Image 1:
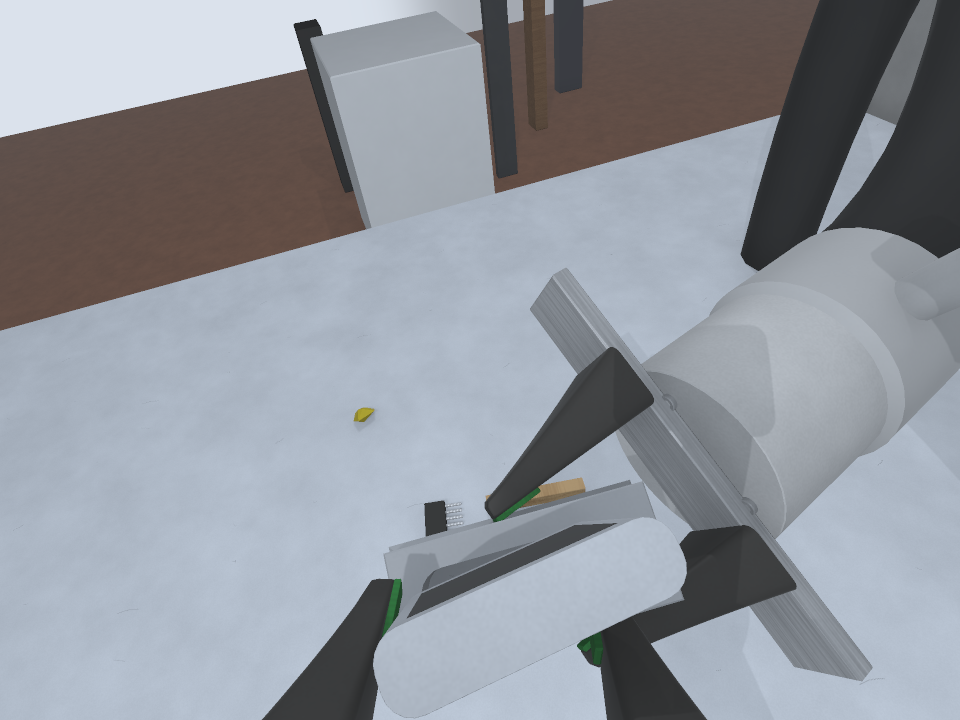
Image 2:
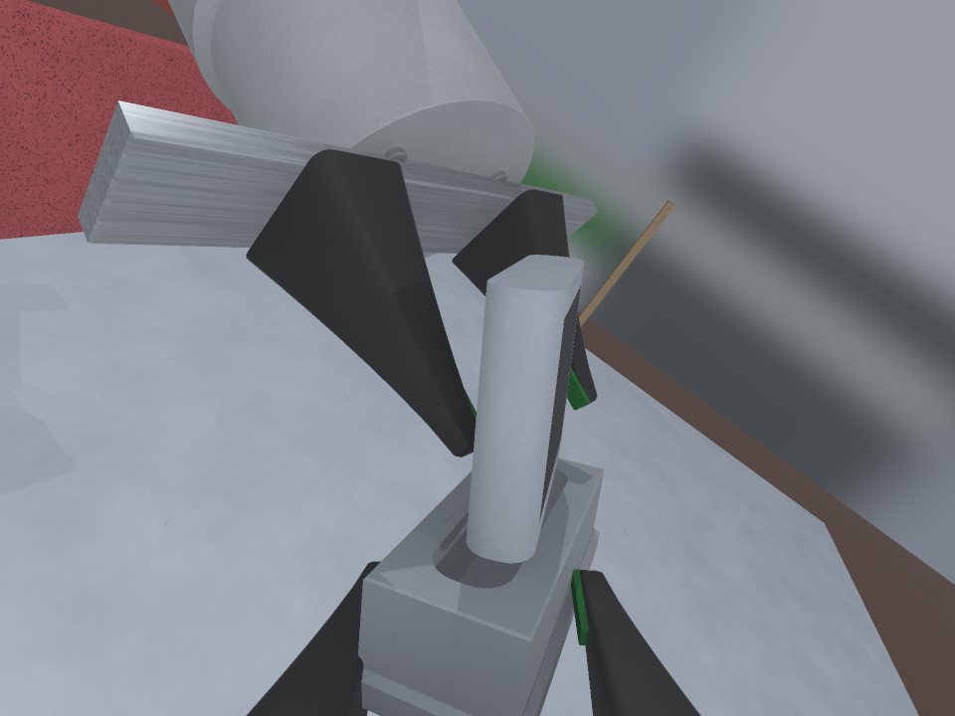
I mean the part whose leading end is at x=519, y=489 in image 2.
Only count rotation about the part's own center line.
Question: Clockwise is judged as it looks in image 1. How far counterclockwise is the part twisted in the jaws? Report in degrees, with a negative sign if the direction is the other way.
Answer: 25
